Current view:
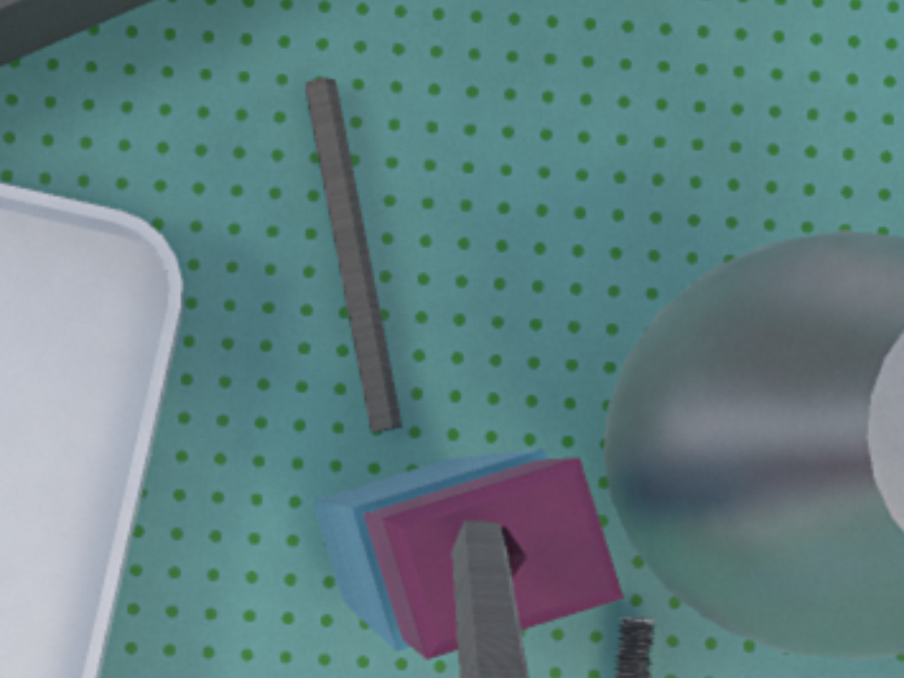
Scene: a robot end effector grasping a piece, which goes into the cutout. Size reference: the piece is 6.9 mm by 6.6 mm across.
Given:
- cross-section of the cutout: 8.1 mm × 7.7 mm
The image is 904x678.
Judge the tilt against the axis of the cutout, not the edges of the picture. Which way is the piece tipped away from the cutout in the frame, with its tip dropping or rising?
rising
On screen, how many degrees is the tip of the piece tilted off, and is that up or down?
15°, up
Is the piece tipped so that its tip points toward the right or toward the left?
Its tip points toward the right.
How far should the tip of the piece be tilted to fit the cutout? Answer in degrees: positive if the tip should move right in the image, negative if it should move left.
-8°
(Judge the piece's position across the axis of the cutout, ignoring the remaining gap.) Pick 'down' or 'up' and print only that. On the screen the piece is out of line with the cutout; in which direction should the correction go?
down
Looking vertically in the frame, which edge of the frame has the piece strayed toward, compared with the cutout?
The top edge
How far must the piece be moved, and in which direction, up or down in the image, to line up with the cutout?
2 mm down
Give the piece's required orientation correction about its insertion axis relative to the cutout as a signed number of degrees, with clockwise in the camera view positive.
-19°
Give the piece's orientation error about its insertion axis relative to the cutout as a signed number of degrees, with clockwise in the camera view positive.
19°
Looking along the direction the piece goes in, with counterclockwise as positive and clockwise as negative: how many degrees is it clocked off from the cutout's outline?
-19°
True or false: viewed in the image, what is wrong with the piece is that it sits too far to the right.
False
